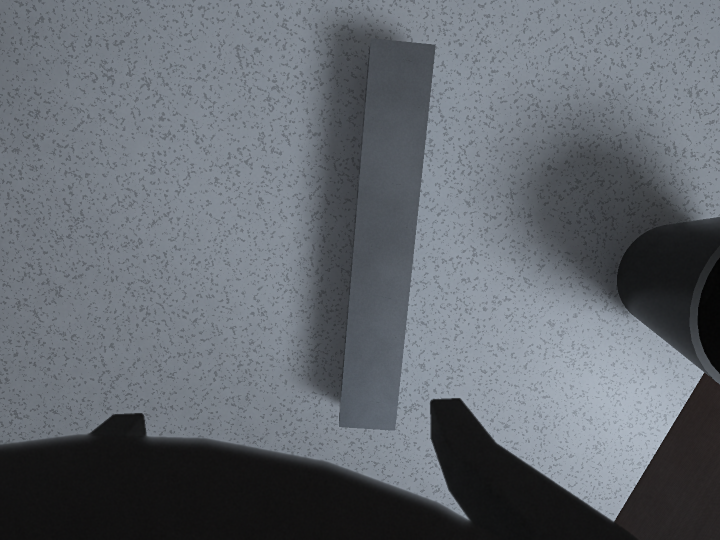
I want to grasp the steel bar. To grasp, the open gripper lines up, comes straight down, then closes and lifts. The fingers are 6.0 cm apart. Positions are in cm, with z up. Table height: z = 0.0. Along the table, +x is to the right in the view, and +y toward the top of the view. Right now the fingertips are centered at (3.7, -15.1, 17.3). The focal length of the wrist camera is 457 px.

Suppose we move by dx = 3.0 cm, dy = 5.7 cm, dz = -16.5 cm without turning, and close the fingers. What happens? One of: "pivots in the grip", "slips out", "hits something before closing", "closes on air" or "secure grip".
pivots in the grip

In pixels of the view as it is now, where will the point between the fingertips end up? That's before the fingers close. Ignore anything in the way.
(379, 177)

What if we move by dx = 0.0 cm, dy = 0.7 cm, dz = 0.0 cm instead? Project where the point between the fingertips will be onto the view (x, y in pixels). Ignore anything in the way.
(288, 394)

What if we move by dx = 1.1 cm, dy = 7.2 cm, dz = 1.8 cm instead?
(336, 37)
